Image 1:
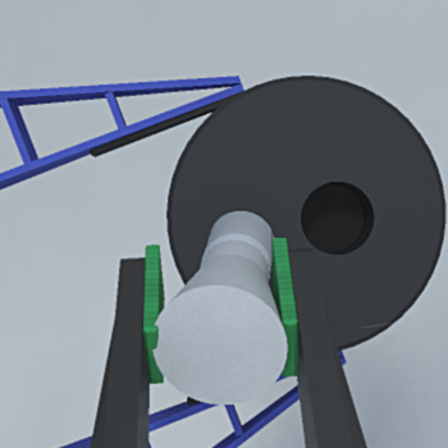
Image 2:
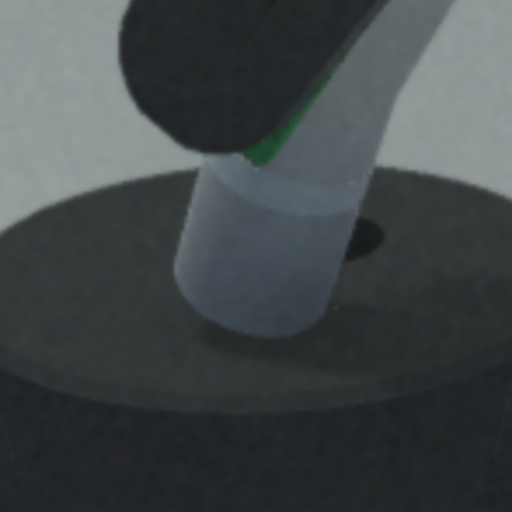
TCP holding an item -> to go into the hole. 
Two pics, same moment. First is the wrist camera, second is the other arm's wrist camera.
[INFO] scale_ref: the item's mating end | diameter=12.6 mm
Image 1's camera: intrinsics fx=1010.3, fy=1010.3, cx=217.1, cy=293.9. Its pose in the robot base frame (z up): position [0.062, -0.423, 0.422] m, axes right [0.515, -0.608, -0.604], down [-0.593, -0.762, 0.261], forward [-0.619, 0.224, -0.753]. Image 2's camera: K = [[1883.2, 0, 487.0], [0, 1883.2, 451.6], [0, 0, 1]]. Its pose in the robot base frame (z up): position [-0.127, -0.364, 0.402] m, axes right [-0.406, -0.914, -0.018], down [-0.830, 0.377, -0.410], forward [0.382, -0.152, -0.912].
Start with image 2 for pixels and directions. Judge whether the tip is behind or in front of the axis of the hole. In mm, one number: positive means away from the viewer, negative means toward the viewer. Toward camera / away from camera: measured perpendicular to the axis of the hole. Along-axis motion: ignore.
-18.5

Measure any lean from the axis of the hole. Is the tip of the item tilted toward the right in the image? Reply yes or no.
no

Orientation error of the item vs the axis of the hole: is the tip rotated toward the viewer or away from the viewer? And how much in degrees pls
away, 14 degrees

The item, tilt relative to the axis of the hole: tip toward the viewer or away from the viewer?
away

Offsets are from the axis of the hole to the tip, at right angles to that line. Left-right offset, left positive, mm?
4.9 mm

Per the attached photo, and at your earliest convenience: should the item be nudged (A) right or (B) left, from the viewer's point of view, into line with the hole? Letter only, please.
A
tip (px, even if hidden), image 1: (241, 240)
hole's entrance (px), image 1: (337, 218)
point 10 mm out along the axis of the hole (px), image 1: (342, 218)
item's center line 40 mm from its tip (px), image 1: (221, 338)
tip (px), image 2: (249, 289)
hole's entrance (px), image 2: (305, 237)
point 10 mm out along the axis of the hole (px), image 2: (300, 130)
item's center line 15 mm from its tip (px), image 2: (296, 134)
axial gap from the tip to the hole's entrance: 3.0 mm
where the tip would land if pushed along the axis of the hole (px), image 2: (252, 323)
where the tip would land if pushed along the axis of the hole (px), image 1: (241, 239)

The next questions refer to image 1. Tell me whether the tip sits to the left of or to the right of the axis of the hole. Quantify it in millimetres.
left, 18.6 mm

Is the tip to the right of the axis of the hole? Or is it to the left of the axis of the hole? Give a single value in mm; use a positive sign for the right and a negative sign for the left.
-18.6
